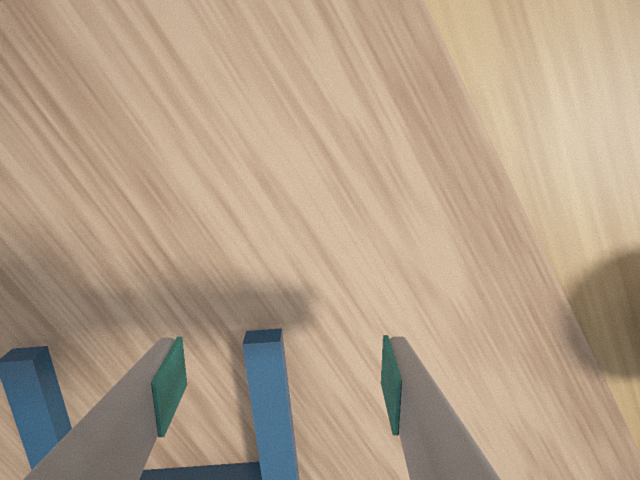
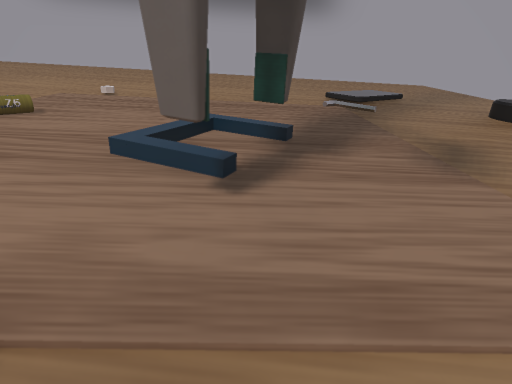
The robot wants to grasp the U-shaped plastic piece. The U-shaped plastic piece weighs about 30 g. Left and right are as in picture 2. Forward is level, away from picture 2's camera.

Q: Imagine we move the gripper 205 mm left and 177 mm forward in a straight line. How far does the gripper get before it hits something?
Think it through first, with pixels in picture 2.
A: Path of the gripper's tip: (235, 108) to (29, 68)
Height above the table: 36 mm to 36 mm
Nothing is in the way.
Answer: All the way
